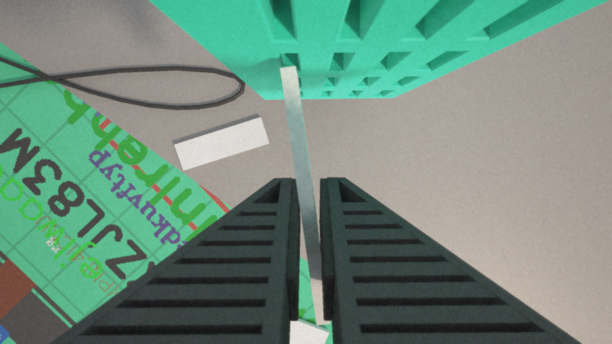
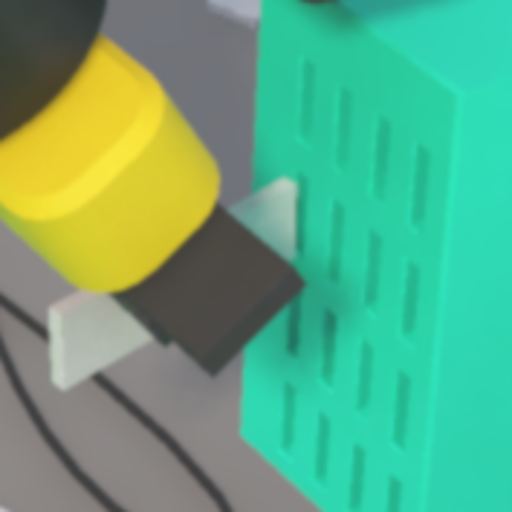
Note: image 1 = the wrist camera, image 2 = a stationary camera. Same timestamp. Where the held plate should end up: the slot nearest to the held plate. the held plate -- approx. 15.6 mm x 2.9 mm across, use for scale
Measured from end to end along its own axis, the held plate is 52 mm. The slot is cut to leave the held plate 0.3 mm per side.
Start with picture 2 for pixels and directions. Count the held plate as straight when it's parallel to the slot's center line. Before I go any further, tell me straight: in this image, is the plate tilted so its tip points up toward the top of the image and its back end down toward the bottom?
Yes
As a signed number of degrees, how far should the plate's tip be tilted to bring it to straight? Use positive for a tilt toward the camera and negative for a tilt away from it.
+3°
